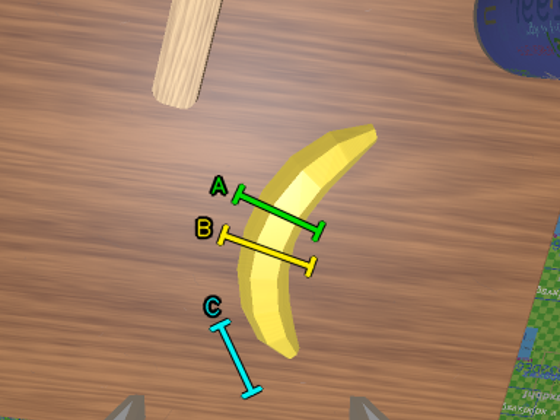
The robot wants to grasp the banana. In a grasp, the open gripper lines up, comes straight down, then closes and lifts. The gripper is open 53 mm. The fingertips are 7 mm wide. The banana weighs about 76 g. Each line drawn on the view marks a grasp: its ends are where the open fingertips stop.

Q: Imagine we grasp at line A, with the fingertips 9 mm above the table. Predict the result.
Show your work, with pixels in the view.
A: Open fingertips: (238, 194) and (318, 231)
Way in: clear.
The fingers overlap it by 18 mm from their tips.
Width at the pads: 30 mm
Once gripped, the pads press on it head-on.
Weight: about 76 g
Center of mass: (284, 240), 16 mm horizontally from the middle of where it's gripped
The pads can hold that.
Answer: It's held firmly, and lifts cleanly.
